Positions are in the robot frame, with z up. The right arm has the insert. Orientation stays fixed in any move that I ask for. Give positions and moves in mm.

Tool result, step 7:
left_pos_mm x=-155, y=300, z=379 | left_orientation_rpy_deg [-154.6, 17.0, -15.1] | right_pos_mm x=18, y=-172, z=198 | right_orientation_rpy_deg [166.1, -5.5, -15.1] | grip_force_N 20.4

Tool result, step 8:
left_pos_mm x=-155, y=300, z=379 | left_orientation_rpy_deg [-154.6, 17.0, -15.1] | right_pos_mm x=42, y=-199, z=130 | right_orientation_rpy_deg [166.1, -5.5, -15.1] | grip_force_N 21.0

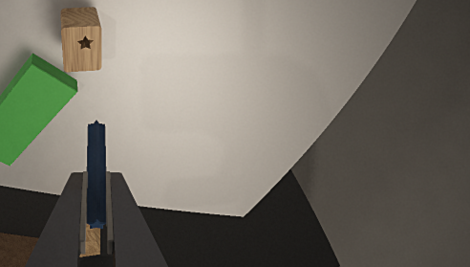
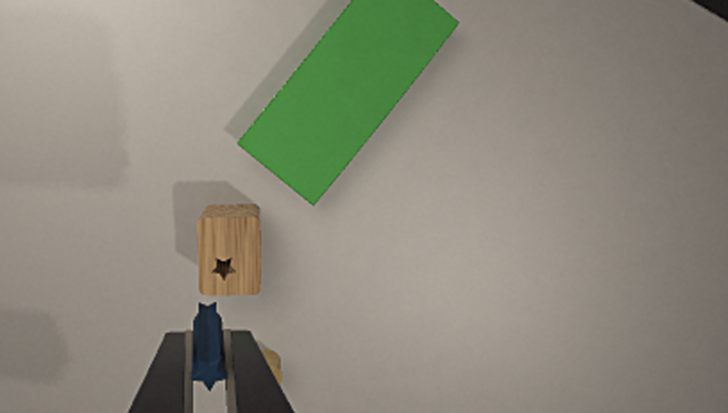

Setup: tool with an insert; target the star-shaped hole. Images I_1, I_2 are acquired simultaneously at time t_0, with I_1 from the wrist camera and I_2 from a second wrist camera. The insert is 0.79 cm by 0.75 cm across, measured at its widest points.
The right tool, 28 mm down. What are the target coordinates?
x=42, y=-199, z=102
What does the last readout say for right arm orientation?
[166.1, -5.5, -15.1]
